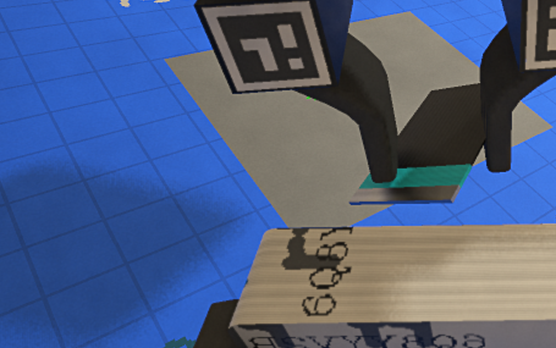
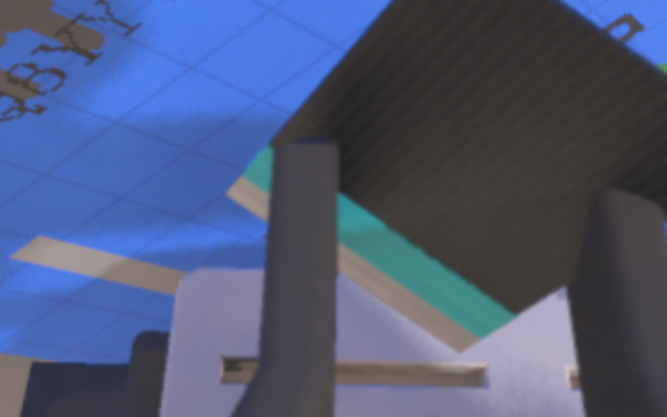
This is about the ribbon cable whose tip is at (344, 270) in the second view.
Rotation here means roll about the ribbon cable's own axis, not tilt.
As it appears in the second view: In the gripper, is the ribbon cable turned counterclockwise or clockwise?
clockwise

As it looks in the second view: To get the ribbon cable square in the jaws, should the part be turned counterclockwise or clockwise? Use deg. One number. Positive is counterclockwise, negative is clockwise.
23

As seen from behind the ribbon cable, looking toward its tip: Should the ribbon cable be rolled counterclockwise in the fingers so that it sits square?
yes

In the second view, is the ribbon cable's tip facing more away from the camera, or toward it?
away

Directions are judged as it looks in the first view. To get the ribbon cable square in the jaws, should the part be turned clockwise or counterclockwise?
clockwise
